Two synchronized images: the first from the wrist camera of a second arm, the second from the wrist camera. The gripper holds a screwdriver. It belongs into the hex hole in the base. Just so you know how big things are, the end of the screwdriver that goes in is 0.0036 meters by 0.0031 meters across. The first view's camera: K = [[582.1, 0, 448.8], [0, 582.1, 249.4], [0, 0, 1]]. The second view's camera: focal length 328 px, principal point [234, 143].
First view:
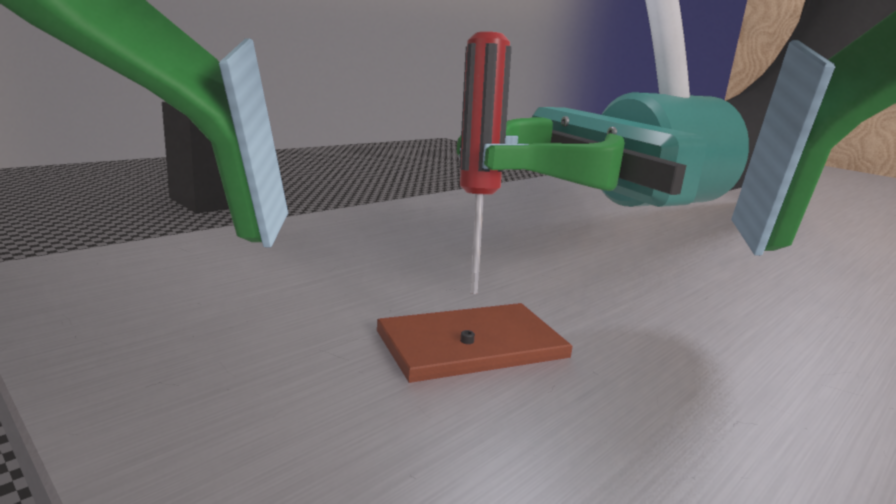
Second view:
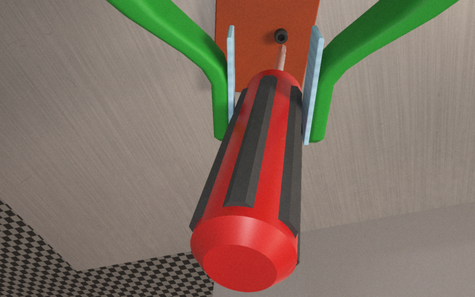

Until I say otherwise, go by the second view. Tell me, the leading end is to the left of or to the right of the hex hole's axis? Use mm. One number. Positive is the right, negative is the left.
-0.5
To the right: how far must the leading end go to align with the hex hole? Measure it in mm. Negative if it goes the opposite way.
0.5
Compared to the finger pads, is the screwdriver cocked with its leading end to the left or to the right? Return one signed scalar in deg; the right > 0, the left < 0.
8
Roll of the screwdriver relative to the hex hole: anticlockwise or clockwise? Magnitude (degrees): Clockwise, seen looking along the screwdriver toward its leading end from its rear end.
Unclear from this view: somewhere between 5° clockwise and 28° anticlockwise. I'd look again from closer, or from another side.
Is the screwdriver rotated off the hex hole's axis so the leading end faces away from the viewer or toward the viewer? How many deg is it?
4° away
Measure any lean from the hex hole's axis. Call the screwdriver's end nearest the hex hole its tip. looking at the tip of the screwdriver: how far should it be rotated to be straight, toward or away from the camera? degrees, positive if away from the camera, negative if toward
-4°
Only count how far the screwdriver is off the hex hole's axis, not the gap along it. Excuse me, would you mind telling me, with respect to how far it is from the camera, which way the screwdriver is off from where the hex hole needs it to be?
Too near the camera
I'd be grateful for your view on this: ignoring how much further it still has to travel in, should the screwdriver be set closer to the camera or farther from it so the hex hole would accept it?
farther
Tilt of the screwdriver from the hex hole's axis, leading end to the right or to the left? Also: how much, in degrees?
7° right
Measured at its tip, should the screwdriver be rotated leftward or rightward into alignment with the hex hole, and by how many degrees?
Leftward, 7°
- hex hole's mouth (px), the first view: [468, 332]
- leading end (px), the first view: [474, 293]
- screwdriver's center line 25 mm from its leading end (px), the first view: [477, 239]
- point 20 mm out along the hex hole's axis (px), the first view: [471, 293]
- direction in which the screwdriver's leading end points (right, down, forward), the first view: [-0.05, 0.98, 0.19]
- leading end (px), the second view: [282, 48]
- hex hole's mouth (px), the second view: [281, 37]
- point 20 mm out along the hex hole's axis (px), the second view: [284, 52]
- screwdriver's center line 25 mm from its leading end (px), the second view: [278, 69]
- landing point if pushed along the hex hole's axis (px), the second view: [279, 34]
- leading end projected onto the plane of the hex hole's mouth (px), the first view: [470, 331]
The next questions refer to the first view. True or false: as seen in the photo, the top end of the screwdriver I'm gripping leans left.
True
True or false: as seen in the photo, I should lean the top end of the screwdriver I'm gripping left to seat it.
False
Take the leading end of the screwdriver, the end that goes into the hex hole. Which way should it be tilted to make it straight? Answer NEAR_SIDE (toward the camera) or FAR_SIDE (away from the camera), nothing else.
FAR_SIDE
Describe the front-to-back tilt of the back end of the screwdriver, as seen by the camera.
Leaning away from the camera
